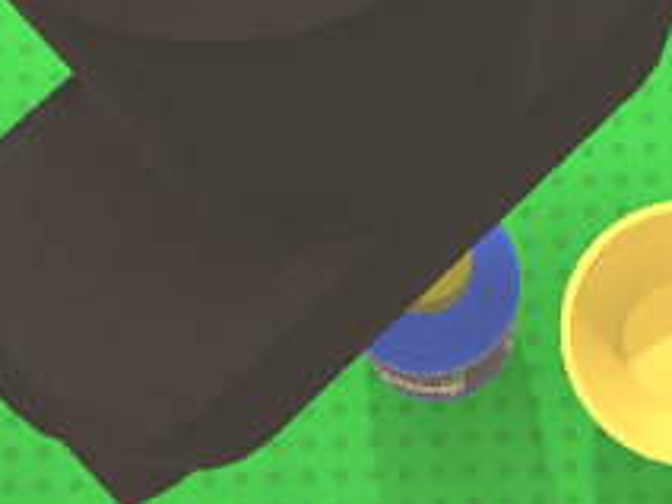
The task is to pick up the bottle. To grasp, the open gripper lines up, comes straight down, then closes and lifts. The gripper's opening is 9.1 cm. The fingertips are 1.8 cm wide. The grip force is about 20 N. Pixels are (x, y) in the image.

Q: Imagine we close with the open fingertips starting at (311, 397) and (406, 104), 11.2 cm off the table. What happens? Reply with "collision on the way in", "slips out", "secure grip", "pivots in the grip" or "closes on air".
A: slips out
